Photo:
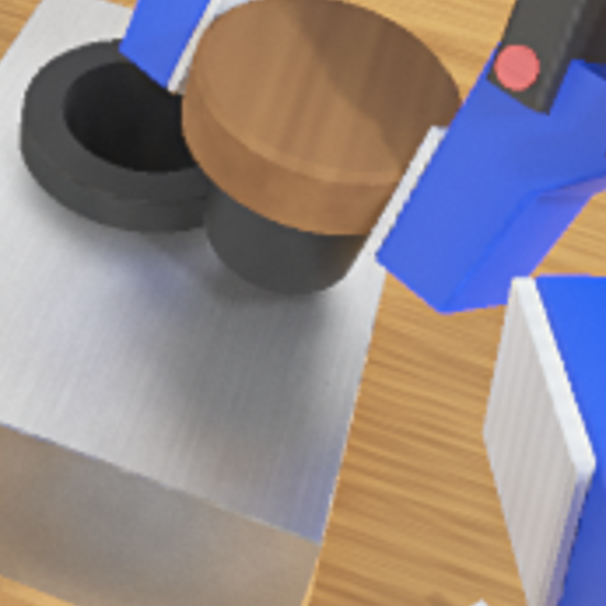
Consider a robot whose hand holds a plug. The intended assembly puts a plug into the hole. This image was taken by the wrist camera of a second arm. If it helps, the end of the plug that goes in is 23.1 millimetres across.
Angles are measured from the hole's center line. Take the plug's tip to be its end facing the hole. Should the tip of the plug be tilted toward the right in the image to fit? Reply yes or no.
yes

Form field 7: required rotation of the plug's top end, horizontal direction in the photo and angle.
Left, 2°

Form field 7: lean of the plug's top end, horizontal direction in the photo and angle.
Right, 2°

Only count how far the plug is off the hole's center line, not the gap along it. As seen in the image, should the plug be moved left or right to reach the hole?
Left

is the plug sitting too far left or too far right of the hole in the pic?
too far right

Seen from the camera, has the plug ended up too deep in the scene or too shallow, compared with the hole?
Too shallow
